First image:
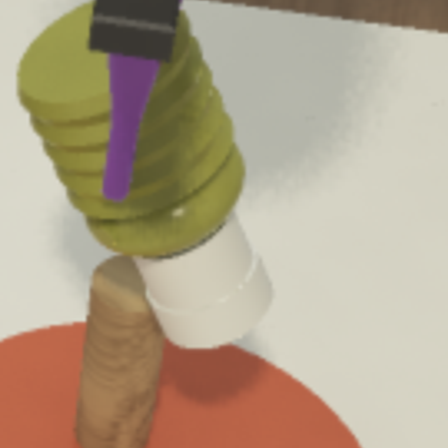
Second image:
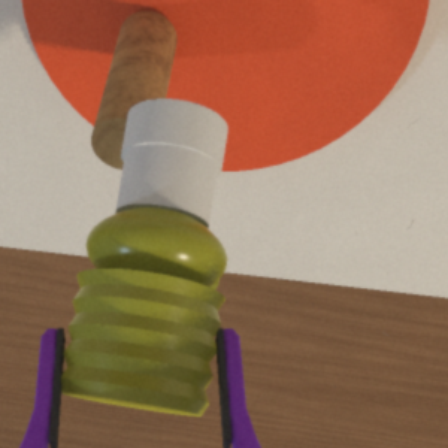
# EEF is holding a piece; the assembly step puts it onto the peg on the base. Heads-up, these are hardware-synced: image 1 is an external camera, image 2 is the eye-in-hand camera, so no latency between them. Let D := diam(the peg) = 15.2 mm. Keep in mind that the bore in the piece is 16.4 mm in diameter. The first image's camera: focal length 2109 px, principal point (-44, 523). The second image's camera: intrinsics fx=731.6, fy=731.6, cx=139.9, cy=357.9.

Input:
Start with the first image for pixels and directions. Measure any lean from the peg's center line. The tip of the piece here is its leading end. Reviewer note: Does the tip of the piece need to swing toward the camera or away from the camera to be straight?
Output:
The tip needs to swing 2° away from the camera.

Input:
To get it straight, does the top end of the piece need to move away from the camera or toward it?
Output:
Toward

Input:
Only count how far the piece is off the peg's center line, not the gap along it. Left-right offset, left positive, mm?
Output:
-16 mm

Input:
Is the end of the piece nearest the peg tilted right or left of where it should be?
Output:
right

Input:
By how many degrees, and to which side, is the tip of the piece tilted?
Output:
27° to the right

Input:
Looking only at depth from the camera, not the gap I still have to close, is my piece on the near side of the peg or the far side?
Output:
It's on the near side.
